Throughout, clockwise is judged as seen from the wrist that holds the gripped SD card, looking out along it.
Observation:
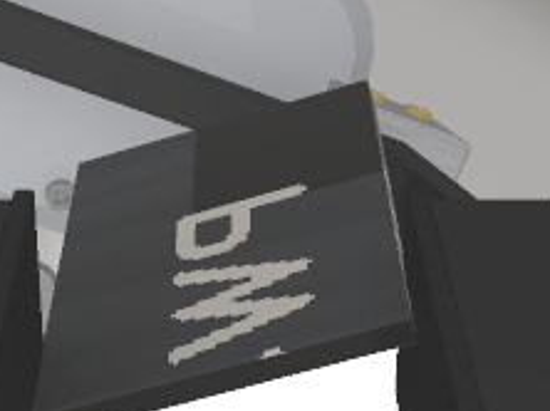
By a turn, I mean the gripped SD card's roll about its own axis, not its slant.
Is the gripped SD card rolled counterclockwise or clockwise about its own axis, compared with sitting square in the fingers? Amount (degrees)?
18 deg counterclockwise
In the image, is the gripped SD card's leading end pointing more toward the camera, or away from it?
Away
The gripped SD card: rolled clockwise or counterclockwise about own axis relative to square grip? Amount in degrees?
18 deg counterclockwise
